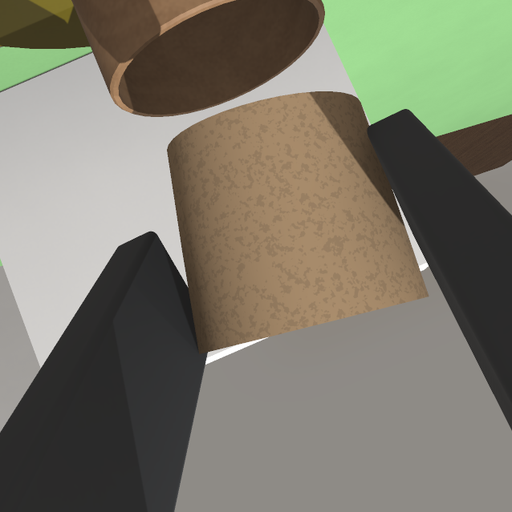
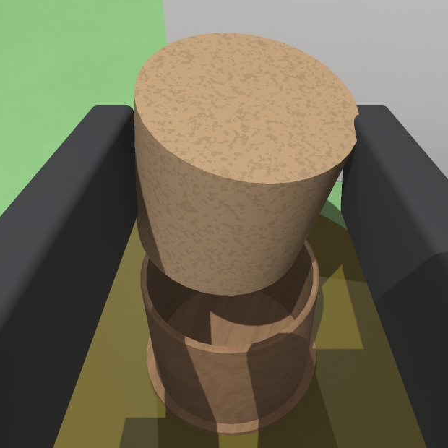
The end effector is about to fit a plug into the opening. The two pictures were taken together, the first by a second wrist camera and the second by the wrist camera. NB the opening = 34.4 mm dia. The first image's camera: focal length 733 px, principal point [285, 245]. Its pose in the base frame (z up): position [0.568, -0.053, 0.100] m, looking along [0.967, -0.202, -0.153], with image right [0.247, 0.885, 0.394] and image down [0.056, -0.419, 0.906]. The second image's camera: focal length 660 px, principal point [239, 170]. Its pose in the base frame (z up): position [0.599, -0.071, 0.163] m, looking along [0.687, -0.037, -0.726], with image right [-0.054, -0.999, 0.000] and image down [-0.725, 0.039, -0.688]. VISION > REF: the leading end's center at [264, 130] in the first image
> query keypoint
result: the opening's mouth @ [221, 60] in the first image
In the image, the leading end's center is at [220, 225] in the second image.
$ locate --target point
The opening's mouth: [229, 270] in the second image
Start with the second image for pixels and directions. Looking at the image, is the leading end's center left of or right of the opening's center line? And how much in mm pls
left, 2 mm
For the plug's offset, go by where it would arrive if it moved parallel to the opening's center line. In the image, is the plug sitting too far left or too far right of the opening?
Left
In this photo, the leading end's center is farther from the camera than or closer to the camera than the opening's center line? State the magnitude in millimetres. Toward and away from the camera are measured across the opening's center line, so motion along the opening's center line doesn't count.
farther, 1 mm
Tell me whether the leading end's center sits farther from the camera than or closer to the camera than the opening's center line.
farther
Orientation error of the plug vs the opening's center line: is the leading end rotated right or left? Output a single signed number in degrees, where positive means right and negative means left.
-10
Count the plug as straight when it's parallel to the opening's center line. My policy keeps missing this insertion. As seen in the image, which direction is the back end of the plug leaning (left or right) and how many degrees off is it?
Right, 10 degrees
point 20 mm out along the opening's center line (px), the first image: [269, 171]
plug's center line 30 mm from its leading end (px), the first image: [311, 314]
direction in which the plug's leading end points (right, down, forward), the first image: [-0.24, -0.96, 0.11]
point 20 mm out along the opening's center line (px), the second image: [228, 207]
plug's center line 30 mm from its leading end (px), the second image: [247, 107]
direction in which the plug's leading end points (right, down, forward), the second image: [-0.17, 0.69, 0.71]
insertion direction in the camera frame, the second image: [0.00, 0.69, 0.73]
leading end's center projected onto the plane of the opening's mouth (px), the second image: [221, 266]
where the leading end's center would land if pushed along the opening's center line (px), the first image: [232, 57]
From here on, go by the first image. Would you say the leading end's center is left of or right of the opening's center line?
right
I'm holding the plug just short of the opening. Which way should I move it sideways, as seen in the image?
Left.
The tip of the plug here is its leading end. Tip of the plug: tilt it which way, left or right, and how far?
9° to the left
